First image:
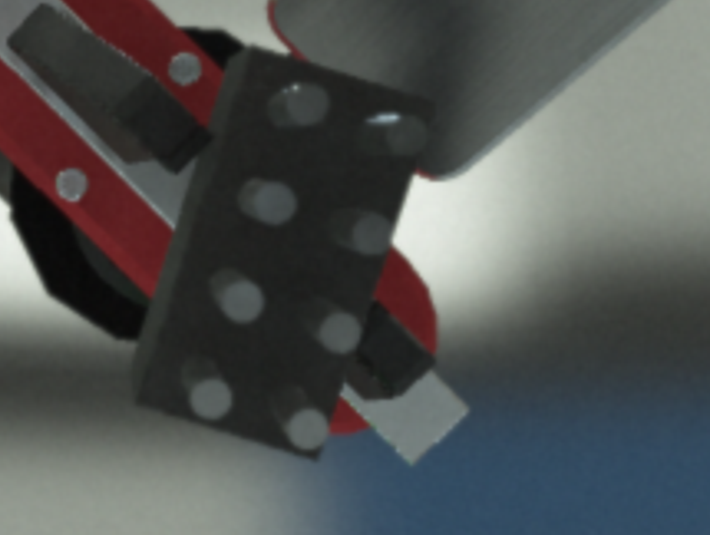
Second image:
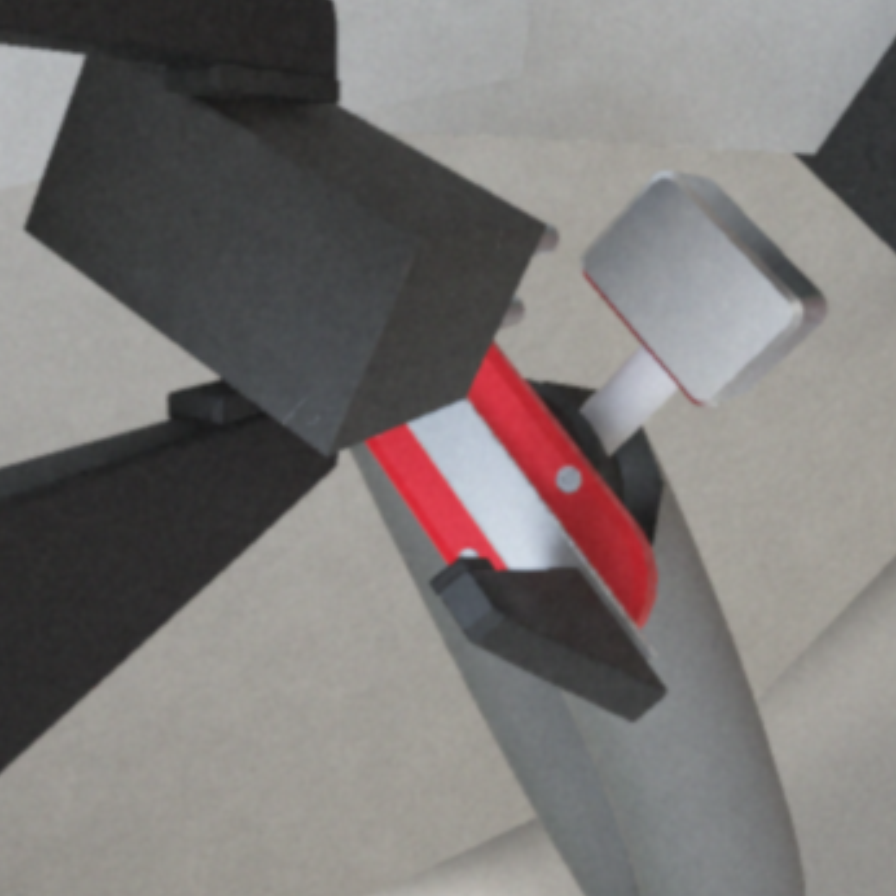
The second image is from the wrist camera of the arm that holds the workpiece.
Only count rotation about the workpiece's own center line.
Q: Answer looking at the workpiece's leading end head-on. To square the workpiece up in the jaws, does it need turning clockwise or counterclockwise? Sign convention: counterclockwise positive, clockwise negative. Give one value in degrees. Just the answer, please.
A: -27
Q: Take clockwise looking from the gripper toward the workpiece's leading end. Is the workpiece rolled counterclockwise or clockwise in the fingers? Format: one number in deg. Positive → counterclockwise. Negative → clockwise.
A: -27
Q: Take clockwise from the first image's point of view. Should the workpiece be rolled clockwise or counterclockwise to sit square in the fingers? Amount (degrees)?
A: clockwise, 27°
